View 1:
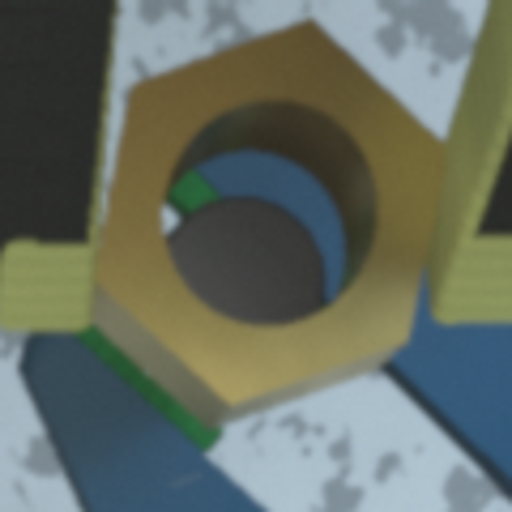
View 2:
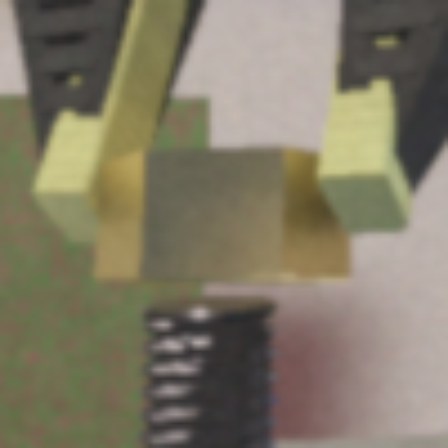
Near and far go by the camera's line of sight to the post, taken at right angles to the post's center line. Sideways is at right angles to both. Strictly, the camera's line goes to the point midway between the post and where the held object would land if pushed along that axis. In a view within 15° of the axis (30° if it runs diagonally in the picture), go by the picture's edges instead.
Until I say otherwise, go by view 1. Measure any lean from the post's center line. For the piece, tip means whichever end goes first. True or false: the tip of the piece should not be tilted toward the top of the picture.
False
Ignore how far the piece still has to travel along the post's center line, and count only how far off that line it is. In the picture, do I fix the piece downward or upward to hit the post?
Fix it downward in the picture.
